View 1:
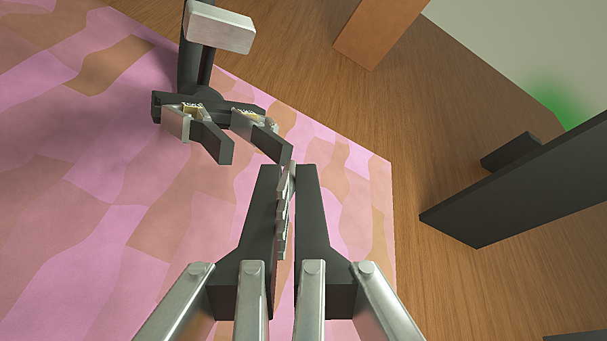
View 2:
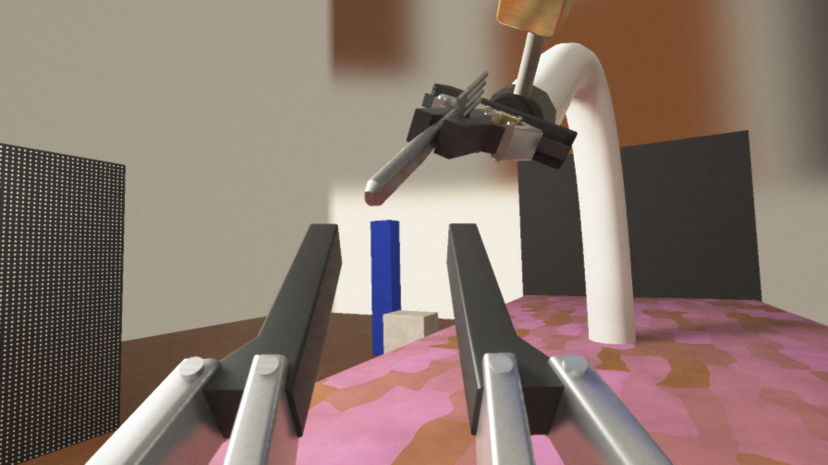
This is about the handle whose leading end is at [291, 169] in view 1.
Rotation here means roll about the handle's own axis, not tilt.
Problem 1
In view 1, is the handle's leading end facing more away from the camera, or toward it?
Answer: away

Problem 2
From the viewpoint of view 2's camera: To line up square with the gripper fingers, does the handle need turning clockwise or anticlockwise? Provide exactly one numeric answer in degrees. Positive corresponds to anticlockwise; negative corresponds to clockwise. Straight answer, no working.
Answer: 0.0
